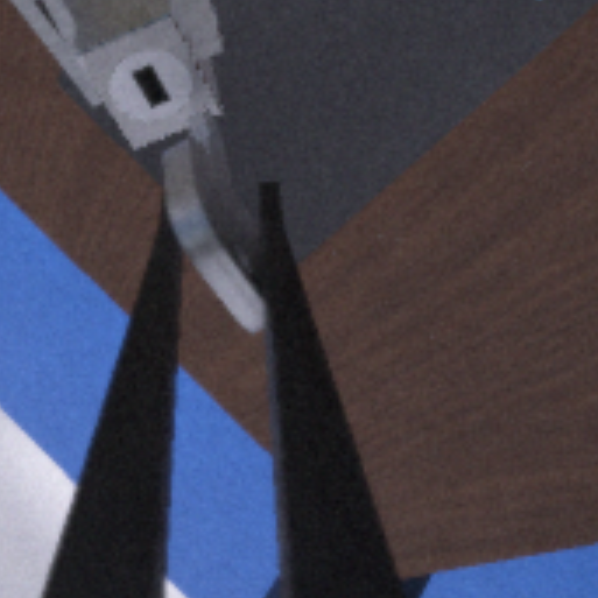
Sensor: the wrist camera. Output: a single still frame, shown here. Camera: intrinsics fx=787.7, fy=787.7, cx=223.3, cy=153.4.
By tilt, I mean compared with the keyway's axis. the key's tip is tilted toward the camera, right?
no
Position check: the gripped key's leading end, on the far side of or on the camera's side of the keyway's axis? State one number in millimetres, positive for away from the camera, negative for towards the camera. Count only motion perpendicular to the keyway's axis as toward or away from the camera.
4.9
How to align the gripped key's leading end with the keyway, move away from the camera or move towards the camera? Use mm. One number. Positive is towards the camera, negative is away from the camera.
4.9
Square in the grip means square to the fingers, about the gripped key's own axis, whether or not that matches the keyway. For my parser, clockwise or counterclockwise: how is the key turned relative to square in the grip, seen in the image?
counterclockwise
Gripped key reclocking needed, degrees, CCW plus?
-30°
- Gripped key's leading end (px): (202, 115)
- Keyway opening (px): (151, 86)
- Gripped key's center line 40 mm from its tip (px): (231, 282)
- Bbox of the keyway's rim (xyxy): [130, 63, 171, 107]
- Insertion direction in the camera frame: [-0.13, -0.60, 0.79]
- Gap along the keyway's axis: 2.7 mm
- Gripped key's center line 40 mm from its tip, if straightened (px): (239, 309)
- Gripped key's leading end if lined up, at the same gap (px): (152, 95)
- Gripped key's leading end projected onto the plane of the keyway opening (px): (200, 106)
